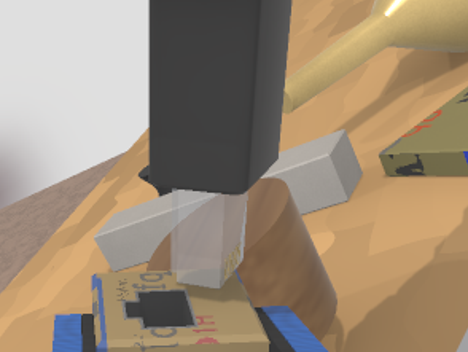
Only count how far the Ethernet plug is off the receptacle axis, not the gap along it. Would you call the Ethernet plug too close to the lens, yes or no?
No
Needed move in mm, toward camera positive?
9 mm
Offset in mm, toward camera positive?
-9 mm
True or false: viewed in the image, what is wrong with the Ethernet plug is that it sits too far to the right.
True
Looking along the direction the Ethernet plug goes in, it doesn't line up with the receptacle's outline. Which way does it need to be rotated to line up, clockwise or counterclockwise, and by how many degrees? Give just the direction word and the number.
counterclockwise 27
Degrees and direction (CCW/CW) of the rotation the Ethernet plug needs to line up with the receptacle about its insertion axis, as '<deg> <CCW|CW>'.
27 CCW
